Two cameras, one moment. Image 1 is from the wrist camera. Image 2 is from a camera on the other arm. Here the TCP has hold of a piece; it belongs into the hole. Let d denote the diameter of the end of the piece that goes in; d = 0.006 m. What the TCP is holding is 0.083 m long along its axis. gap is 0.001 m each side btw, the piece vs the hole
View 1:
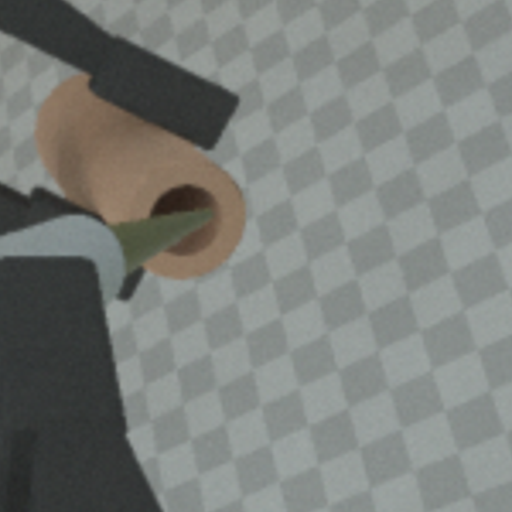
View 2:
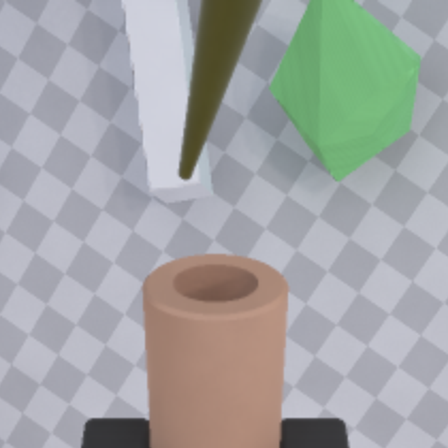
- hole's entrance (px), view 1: [184, 220]
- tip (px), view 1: [207, 214]
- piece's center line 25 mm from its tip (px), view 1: [108, 253]
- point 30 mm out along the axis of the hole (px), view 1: [256, 290]
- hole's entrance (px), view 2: [215, 282]
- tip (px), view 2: [185, 174]
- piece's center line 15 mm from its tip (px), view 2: [222, 30]
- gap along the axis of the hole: 1.05 cm
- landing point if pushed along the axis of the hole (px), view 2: [187, 288]
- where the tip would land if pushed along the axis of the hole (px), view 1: [185, 194]
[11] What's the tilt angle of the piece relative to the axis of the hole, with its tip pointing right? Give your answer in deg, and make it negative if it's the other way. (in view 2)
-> -11.3
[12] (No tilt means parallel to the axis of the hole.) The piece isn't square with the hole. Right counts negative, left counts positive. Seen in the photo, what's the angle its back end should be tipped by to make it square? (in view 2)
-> 11.3°
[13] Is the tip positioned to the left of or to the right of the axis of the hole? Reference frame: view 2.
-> left
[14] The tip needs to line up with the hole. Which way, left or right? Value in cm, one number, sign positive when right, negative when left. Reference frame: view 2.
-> 0.26
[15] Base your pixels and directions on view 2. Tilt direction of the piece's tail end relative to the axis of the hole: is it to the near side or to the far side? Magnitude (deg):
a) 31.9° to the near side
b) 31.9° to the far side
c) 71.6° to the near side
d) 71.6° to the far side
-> a
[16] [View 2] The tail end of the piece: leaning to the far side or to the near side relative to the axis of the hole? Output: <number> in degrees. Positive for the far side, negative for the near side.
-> -31.9
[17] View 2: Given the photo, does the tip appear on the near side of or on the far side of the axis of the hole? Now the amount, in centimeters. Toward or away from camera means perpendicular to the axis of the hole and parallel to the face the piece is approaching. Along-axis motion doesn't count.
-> near side, 0.13 cm
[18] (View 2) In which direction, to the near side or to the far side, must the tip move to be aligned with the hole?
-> far side
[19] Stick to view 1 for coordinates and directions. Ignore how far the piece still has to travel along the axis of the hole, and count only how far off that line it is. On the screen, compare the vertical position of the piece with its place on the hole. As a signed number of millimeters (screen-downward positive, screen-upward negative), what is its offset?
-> -2.9 mm
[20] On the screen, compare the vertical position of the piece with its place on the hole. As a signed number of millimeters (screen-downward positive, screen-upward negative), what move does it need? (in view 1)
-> +2.9 mm
